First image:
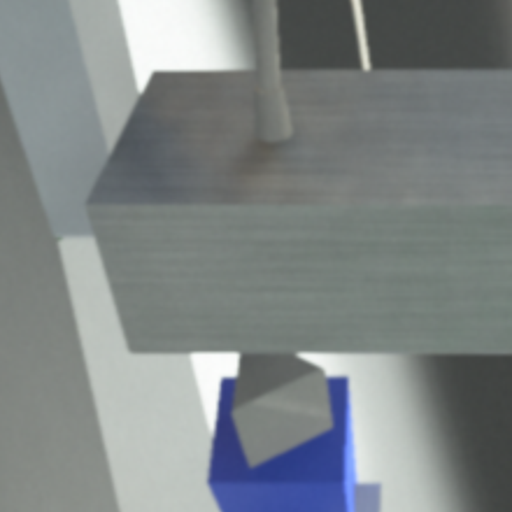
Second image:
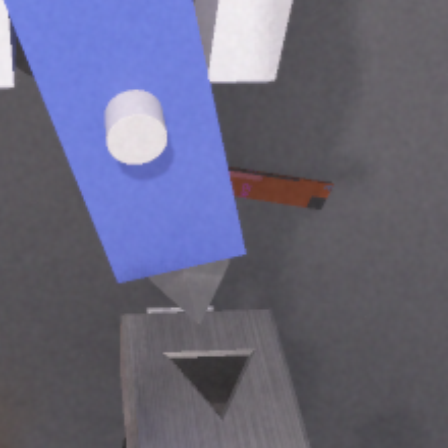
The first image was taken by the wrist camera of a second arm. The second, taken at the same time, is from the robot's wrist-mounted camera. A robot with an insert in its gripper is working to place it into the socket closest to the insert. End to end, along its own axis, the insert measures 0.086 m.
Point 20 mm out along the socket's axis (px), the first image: [300, 379]
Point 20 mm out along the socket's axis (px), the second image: [223, 320]
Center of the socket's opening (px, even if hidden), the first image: [290, 283]
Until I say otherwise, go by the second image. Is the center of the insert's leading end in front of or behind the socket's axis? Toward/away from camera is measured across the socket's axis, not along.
Behind
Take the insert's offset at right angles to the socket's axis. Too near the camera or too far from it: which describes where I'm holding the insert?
Too far from it.
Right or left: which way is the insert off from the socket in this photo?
It's off to the left.
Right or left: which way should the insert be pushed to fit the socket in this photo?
It should be pushed to the right.
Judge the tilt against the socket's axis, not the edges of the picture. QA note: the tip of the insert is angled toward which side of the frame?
Right
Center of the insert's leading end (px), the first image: [265, 367]
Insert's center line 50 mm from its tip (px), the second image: [140, 113]
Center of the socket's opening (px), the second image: [213, 372]
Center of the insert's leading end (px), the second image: [193, 290]
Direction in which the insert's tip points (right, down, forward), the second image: [0.31, 0.66, 0.68]
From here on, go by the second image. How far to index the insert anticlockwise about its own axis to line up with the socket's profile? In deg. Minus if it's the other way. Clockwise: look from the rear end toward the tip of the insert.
0.0
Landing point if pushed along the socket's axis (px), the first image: [249, 262]
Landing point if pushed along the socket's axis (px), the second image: [185, 350]
